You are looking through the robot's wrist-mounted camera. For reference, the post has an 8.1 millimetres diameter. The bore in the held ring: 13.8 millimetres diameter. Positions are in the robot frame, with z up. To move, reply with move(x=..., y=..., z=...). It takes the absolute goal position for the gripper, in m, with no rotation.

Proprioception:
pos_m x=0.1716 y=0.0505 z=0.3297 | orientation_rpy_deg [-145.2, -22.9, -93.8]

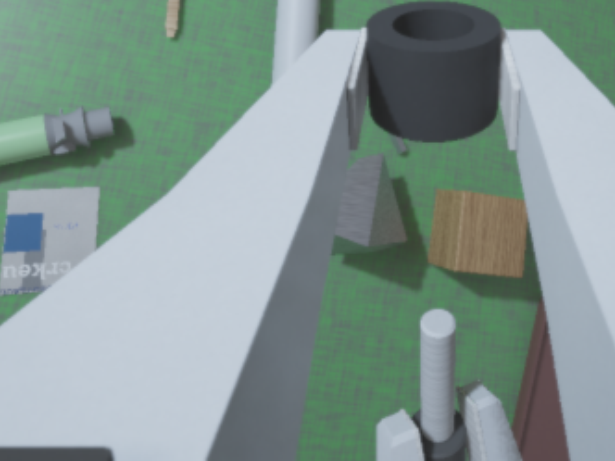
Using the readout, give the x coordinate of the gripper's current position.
0.1716
